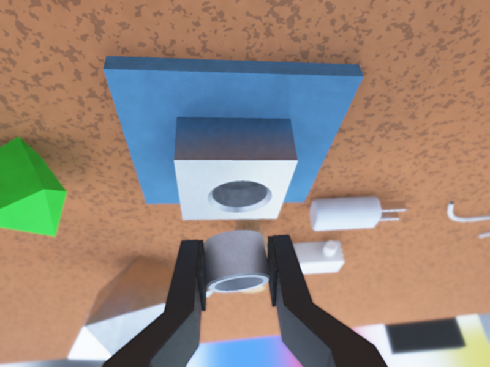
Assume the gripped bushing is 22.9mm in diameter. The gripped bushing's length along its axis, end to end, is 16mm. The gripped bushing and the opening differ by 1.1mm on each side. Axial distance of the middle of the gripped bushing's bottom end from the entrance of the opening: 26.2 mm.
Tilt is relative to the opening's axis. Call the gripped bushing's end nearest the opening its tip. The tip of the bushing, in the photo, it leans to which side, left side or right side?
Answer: left
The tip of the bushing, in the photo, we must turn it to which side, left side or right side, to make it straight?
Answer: right
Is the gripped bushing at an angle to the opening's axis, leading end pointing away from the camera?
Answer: No
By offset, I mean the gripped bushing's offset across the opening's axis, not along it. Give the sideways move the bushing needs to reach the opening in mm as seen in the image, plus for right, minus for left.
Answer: +3.5 mm
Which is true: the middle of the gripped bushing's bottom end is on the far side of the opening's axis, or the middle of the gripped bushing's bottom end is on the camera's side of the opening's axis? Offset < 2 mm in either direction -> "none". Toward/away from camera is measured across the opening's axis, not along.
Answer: Camera's side
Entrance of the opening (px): [240, 198]
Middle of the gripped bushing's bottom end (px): [233, 242]
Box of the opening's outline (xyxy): [212, 183, 267, 210]
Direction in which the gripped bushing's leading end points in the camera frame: [-0.14, -0.86, 0.49]
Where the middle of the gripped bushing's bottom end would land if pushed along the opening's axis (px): [231, 183]
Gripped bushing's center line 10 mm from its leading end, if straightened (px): [234, 267]
